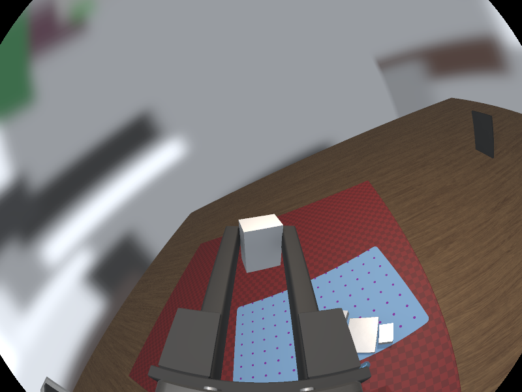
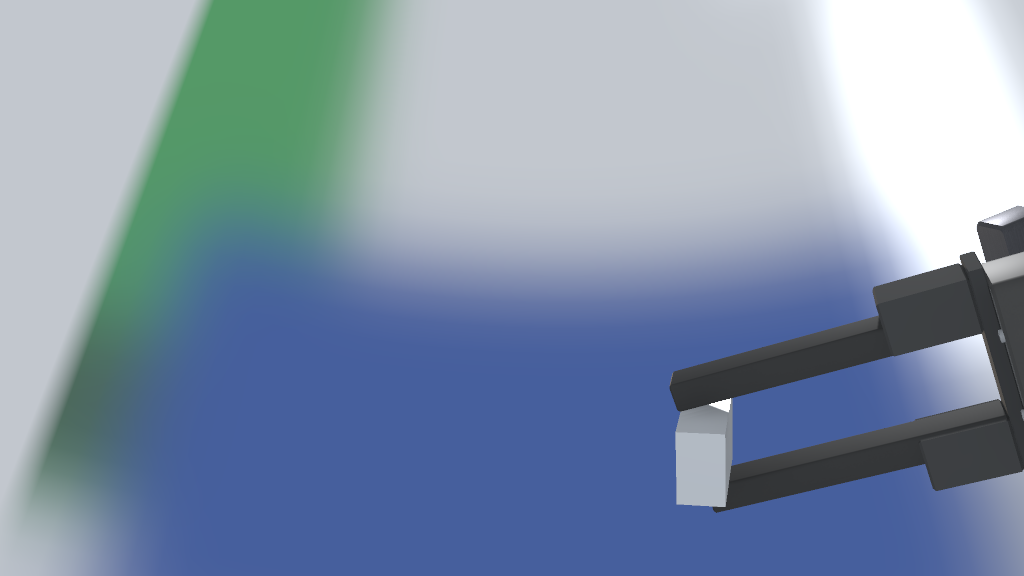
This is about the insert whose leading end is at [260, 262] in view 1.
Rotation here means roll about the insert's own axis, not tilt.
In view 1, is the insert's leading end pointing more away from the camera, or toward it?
Away
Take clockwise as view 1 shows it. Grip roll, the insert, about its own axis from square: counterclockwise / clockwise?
Counterclockwise
